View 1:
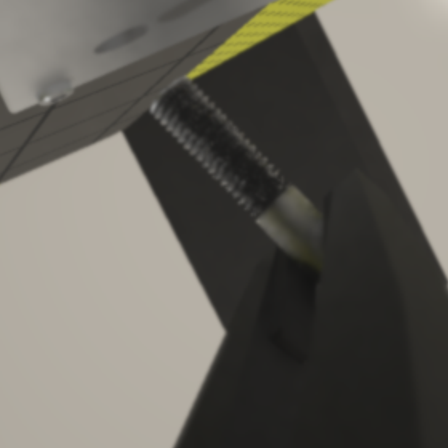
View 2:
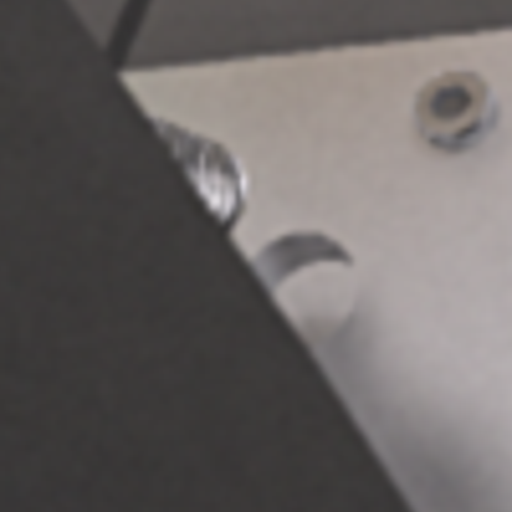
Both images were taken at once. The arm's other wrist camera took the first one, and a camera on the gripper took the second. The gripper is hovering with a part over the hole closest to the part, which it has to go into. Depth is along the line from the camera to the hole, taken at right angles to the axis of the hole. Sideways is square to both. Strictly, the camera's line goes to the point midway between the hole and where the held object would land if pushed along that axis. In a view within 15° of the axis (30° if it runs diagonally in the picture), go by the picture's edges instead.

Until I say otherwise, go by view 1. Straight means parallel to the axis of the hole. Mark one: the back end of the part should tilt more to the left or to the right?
left
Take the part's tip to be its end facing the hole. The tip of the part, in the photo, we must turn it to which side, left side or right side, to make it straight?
right
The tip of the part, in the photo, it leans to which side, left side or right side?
left
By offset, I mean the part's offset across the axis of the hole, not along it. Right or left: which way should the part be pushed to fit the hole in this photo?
It should be pushed to the left.
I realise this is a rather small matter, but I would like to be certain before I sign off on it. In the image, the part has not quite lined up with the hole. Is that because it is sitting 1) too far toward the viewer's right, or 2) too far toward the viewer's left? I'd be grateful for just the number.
1
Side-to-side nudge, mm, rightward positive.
-1.7 mm
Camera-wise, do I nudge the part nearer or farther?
nearer
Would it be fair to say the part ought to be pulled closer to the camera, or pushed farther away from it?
pulled
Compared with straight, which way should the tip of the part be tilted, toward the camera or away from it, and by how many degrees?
Toward the camera, 7.2°
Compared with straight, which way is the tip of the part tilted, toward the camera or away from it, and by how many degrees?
Away from the camera, 7.2°
